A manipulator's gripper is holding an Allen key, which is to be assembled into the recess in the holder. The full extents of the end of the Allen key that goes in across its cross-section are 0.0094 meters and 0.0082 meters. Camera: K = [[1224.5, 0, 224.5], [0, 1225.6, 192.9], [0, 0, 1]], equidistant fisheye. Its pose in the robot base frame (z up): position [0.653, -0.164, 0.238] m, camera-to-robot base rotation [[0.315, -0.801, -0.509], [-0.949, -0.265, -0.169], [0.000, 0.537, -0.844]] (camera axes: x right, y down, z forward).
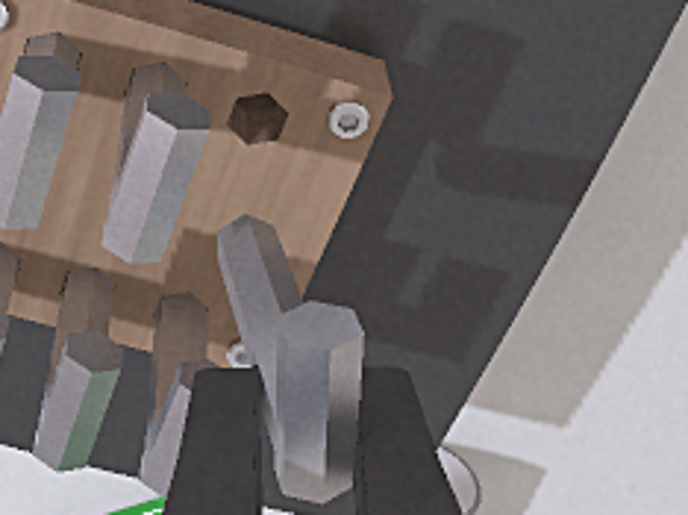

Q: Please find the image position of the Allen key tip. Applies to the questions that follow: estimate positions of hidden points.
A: [245, 240]

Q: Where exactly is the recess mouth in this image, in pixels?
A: [257, 119]

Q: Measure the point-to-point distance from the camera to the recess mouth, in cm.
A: 19.2 cm

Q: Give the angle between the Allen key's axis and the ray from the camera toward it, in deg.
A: 31

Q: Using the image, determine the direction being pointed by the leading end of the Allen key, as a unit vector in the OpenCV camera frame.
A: [-0.15, -0.46, 0.87]

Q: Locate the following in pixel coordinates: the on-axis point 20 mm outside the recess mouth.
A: [260, 187]

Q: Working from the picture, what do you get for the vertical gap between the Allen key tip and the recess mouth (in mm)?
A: 23.8

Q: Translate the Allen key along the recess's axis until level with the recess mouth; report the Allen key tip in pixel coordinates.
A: [243, 155]

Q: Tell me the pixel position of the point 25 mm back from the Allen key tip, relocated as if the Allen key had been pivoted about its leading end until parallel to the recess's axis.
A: [247, 353]

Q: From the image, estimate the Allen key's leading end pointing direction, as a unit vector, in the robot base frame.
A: [-0.13, 0.12, -0.98]

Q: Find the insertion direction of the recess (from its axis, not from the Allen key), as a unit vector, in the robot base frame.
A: [0.00, 0.00, -1.00]

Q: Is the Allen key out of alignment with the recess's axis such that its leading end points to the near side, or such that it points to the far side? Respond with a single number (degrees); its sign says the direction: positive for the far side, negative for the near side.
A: 4

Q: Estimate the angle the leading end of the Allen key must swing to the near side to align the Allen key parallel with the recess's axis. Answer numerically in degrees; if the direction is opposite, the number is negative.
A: 4

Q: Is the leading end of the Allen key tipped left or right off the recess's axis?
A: Left

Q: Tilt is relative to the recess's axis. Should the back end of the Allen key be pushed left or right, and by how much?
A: Left, 9°

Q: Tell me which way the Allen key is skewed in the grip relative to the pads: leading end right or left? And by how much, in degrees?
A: 9 degrees left

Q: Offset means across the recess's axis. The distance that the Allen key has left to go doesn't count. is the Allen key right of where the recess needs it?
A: no

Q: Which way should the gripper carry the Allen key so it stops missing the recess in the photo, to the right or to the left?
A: It should carry it to the right.

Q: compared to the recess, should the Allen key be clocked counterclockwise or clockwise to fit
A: clockwise

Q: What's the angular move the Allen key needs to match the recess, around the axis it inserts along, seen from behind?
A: 18 degrees clockwise

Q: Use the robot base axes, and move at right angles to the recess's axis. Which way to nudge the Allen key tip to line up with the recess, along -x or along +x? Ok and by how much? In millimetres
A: 7.0 mm +x

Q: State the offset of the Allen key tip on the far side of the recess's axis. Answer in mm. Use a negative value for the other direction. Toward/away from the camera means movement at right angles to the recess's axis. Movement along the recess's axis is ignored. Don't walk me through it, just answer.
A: 6.5

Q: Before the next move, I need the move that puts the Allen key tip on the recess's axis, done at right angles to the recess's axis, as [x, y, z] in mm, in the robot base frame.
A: [7.0, 0.0, 0.0]
